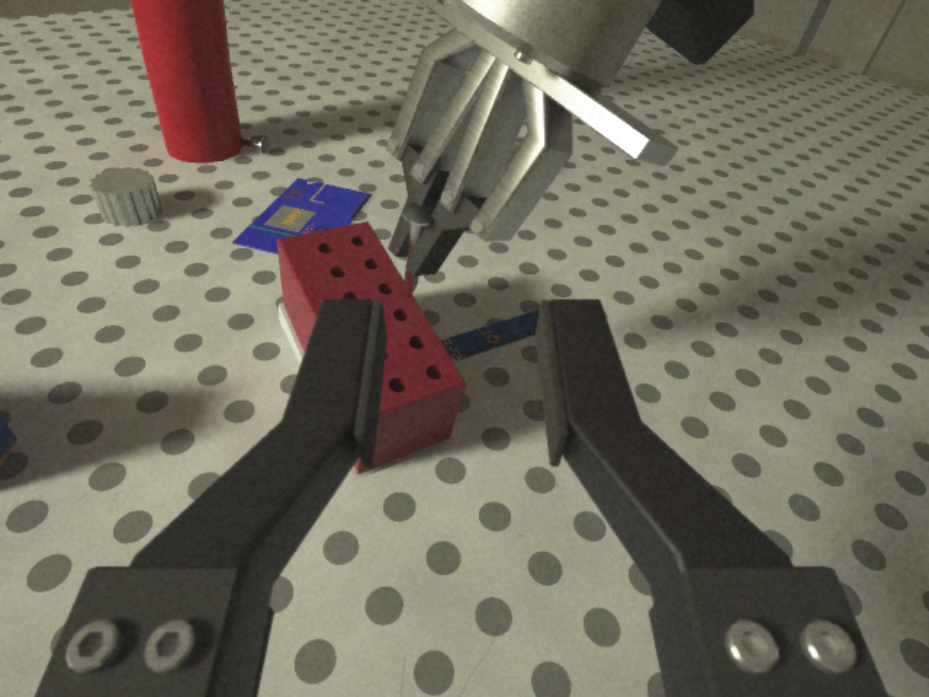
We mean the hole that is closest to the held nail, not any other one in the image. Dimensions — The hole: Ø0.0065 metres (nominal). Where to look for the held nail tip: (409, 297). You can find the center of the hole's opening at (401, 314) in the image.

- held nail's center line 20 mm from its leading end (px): (413, 259)
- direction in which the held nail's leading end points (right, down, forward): [-0.16, 0.63, 0.76]
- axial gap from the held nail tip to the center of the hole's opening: 7.4 mm
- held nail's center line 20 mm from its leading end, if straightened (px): (414, 259)
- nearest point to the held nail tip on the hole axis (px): (402, 302)

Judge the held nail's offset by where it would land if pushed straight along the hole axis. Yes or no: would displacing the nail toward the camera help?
Yes

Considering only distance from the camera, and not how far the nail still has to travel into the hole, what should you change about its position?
Move it closer to the camera

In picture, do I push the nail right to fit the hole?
No

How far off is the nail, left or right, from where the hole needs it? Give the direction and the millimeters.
2.1 mm right

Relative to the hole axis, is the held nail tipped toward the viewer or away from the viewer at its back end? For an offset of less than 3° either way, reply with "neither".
neither
